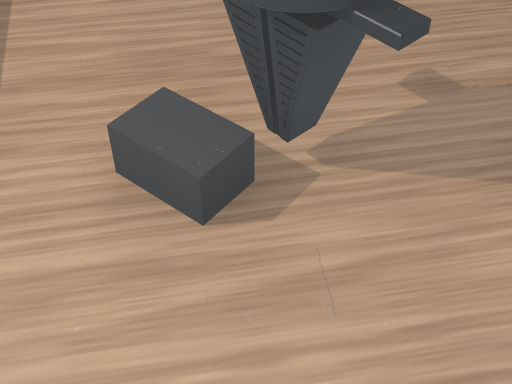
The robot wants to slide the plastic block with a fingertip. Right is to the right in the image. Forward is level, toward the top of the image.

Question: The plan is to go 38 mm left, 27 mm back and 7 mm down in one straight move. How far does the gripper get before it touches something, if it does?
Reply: About 13 mm
